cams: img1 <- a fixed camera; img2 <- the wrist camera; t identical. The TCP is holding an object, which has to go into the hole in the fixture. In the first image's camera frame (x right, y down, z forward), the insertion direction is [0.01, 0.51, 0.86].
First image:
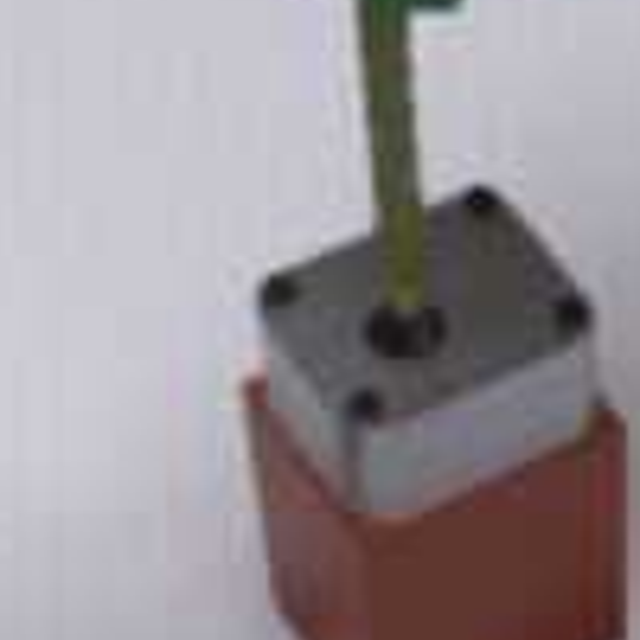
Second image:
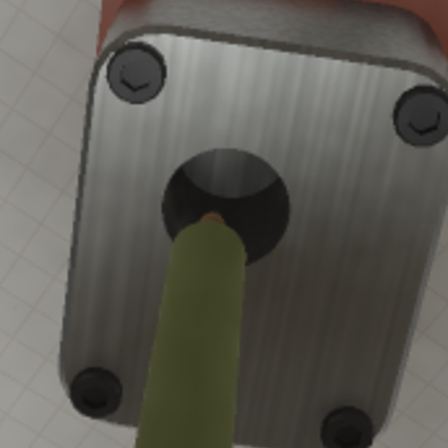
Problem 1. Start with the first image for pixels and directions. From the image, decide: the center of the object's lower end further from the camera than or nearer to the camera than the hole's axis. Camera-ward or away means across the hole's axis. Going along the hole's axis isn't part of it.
Nearer
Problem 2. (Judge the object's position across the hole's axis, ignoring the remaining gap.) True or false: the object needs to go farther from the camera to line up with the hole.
True
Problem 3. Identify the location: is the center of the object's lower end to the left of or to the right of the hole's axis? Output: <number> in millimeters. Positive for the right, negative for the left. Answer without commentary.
0.5
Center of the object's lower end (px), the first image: [408, 329]
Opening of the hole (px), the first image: [405, 330]
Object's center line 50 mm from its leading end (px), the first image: [390, 119]
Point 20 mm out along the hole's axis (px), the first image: [398, 250]
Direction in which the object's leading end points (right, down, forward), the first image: [0.01, 0.51, 0.86]
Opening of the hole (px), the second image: [225, 209]
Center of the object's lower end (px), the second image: [213, 212]
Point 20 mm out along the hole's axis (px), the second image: [218, 278]
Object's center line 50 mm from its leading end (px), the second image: [186, 424]
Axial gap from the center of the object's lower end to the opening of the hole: 1.8 mm
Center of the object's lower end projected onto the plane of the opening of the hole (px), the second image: [214, 206]
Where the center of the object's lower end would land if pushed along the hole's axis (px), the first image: [408, 336]
